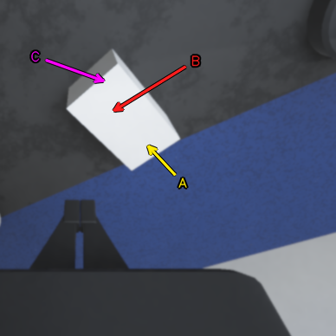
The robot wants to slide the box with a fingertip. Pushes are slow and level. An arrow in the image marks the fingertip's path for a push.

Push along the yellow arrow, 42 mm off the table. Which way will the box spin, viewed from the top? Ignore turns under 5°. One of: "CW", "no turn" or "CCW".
no turn
